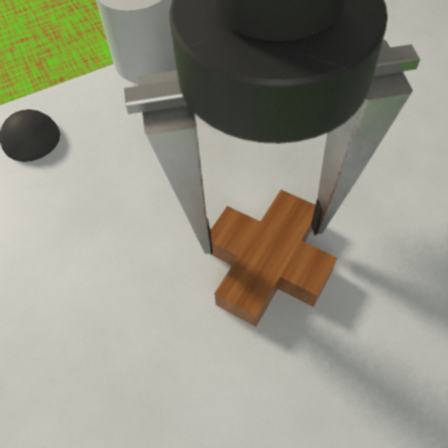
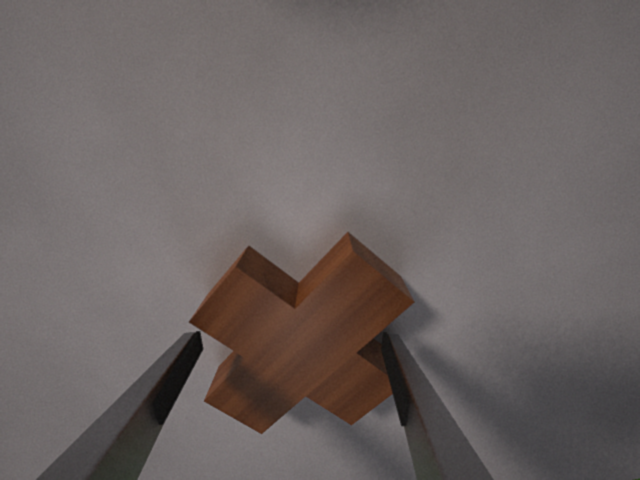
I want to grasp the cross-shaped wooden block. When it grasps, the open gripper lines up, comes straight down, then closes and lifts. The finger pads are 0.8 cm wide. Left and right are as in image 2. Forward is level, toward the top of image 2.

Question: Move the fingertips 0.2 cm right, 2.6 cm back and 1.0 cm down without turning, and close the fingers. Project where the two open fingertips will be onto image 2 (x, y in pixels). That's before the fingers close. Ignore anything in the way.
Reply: (224, 374) and (376, 375)

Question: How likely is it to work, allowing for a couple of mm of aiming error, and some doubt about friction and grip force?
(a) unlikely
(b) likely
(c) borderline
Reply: a

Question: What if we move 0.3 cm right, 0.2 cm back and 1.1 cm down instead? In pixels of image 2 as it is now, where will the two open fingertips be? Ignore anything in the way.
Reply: (222, 323) and (383, 324)
